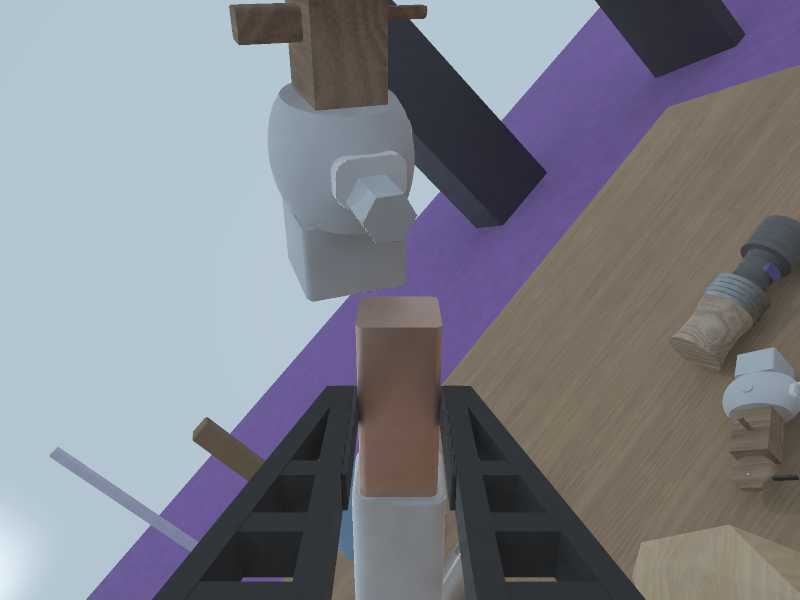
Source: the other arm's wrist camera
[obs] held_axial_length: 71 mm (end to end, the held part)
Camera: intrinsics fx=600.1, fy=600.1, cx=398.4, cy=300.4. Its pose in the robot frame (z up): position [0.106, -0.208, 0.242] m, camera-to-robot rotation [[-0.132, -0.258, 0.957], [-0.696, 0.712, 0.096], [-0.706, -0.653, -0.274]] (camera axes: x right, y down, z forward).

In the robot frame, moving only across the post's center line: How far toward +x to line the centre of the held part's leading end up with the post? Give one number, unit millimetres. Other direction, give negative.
-14
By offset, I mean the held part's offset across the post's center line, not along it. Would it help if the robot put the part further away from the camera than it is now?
No
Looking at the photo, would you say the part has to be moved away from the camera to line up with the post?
No
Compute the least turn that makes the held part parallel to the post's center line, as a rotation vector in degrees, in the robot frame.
[1, 8, 8]
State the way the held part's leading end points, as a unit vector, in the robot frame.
[0.29, 0.66, -0.69]
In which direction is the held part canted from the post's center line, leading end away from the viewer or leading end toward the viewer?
Away
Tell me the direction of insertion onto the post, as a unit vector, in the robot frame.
[0.10, 0.70, -0.71]
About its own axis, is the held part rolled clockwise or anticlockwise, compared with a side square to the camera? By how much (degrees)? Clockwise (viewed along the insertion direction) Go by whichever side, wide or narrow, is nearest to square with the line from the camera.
Anticlockwise, 15°
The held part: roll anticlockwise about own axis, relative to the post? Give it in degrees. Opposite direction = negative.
20
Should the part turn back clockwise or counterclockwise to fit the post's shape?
clockwise
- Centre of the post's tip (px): (398, 311)
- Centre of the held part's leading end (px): (345, 270)
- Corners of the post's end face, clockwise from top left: (360, 296), (437, 296), (442, 327), (354, 327)
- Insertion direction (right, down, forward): [0.00, 0.93, 0.36]
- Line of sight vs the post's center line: 68°
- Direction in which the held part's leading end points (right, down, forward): [-0.01, 0.85, 0.53]
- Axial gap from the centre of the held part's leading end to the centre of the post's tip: 3 mm
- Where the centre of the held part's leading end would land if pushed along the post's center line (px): (345, 286)
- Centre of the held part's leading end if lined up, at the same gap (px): (398, 293)
